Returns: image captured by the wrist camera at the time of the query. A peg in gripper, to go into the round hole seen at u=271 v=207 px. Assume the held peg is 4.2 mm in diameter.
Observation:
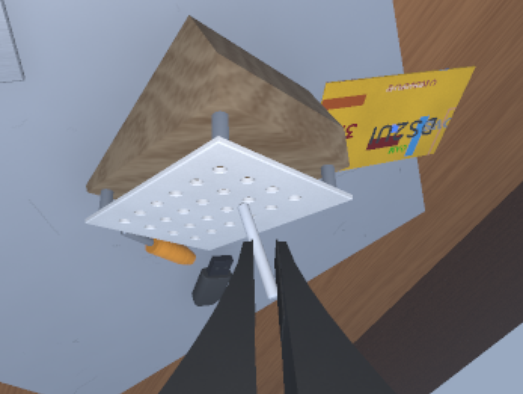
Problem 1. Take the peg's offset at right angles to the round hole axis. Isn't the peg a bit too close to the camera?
Yes
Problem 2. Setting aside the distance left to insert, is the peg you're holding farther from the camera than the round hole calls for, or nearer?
Nearer
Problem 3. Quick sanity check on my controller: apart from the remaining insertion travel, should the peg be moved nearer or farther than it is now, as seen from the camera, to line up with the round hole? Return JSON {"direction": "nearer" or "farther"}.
{"direction": "farther"}
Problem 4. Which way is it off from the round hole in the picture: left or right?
Left
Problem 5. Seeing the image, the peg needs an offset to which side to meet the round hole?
The right
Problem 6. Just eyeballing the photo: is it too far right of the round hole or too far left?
It's too far left.
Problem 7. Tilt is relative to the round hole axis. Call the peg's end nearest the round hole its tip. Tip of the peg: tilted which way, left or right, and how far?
16° to the left
